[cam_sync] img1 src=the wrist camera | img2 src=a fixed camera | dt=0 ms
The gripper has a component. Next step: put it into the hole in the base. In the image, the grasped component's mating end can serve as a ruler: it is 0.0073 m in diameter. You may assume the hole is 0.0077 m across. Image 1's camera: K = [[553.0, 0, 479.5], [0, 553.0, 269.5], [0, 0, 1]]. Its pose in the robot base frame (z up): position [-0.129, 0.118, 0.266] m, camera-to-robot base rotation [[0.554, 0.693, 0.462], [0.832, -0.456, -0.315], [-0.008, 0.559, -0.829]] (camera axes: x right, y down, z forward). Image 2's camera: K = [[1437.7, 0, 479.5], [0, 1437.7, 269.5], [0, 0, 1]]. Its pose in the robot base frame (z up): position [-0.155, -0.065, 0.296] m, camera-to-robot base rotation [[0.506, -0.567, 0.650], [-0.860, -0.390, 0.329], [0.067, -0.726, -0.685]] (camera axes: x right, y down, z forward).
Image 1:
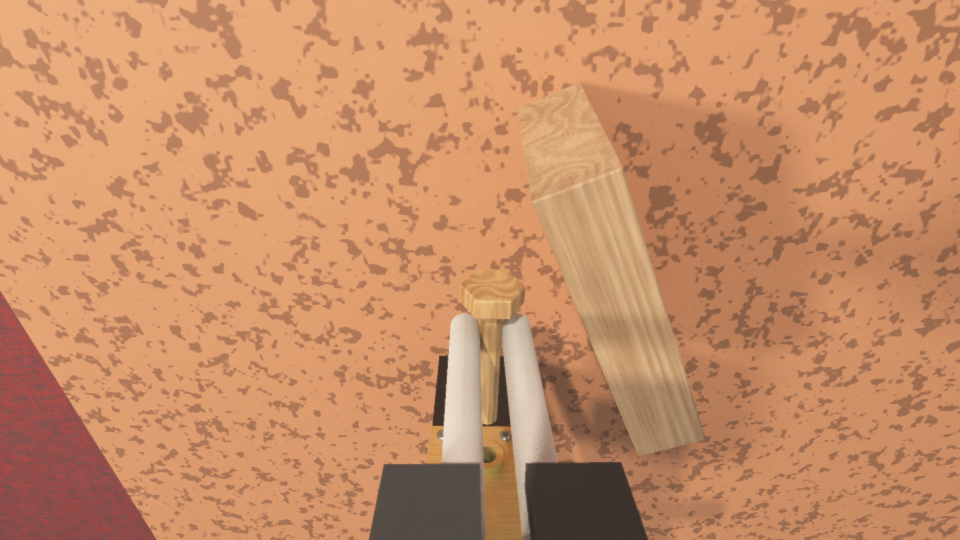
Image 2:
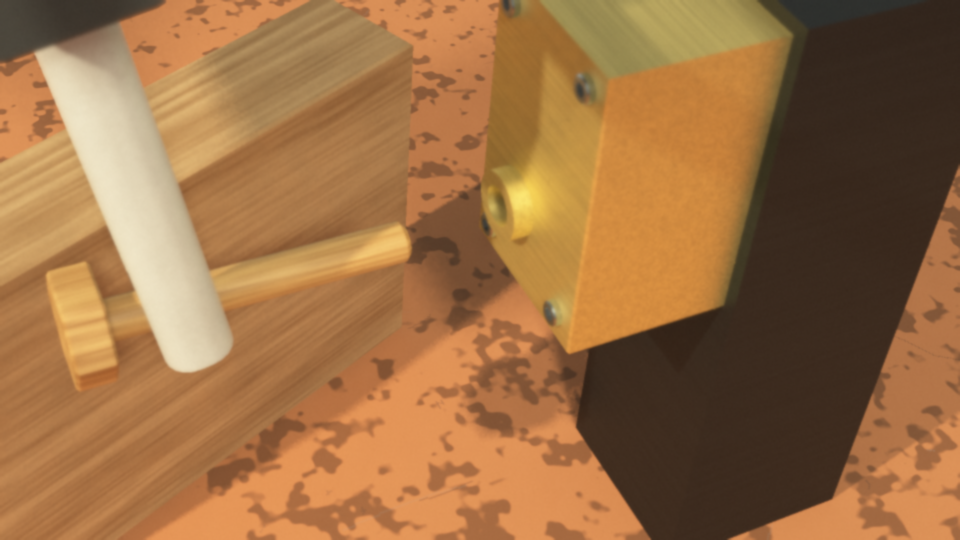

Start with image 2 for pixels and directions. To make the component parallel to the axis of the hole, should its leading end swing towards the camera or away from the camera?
Away
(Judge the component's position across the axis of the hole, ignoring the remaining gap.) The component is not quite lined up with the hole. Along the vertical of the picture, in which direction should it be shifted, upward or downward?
Upward
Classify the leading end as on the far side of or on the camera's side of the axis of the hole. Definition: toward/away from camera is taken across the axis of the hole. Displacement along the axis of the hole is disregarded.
Far side
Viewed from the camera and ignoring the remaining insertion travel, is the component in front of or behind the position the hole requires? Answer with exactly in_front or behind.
behind
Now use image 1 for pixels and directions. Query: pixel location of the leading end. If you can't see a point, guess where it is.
(487, 418)
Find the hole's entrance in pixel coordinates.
(486, 454)
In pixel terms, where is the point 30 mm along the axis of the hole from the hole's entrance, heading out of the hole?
(487, 399)
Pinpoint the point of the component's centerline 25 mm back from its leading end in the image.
(489, 367)
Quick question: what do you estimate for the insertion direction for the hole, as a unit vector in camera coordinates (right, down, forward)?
[0.00, 0.83, 0.56]
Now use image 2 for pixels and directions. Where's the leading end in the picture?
(405, 240)
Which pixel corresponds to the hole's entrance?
(497, 205)
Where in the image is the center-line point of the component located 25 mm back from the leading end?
(268, 277)
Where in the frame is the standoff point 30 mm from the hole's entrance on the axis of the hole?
(339, 247)
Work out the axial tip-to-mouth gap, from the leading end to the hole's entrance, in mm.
18
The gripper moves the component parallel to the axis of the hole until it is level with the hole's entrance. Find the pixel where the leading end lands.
(496, 215)
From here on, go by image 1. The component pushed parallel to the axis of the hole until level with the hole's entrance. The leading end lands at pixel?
(486, 449)
